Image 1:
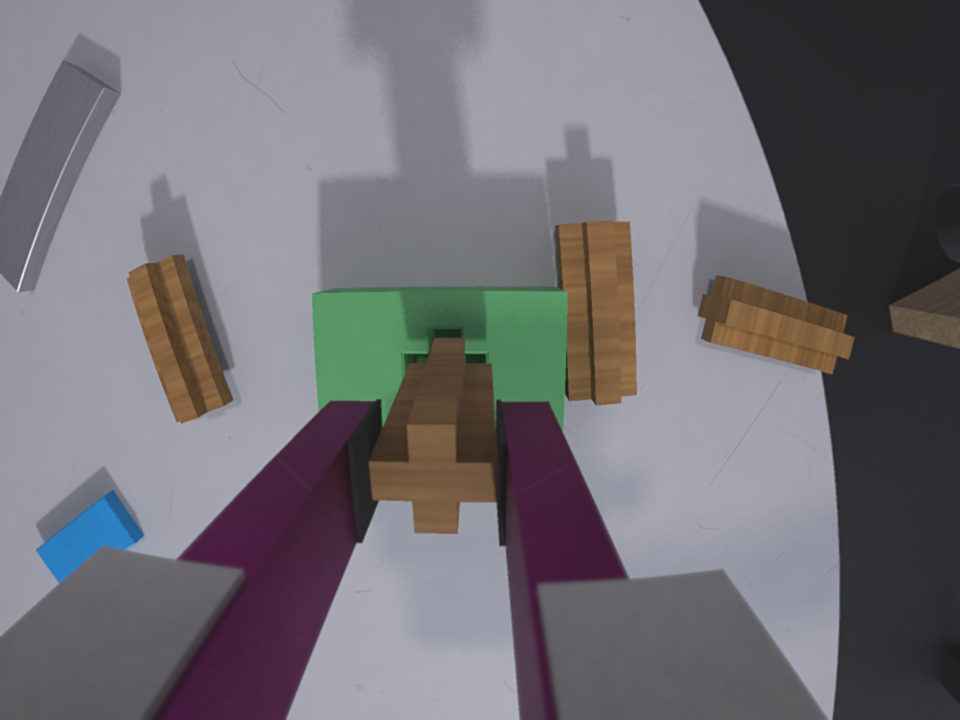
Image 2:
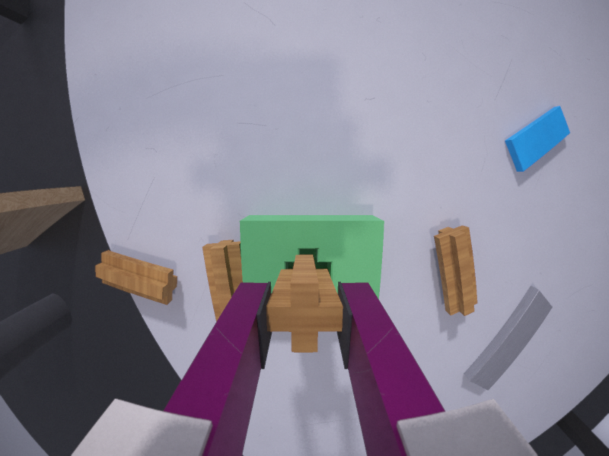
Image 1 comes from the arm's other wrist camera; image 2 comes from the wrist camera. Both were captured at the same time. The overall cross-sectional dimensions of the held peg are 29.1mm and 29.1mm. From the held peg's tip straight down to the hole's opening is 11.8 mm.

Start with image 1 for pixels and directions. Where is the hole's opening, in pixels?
[444, 370]
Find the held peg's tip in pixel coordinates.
[450, 377]
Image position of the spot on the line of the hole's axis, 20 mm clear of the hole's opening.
[441, 382]
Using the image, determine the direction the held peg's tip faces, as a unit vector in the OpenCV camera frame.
[0.00, -0.30, 0.95]
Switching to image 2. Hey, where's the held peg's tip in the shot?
[304, 277]
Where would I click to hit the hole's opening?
[308, 271]
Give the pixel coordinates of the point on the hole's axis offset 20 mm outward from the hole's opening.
[308, 281]
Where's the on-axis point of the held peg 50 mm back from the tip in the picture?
[304, 302]
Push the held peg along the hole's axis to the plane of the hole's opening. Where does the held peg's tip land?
[304, 271]
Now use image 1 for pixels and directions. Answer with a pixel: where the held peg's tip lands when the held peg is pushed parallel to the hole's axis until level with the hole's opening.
[452, 370]
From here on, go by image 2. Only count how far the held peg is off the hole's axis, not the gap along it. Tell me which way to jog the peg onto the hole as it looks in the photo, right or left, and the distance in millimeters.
Right, 2.8 millimeters
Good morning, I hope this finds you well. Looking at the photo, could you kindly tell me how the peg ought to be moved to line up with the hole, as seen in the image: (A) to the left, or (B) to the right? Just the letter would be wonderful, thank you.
B
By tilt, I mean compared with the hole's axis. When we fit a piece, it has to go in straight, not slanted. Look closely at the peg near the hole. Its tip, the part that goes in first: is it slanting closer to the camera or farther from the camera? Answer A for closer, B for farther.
B
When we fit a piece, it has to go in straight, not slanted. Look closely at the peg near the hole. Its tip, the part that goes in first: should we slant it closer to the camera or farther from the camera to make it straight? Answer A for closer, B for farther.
A
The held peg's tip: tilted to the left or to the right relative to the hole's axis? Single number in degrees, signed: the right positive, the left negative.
0
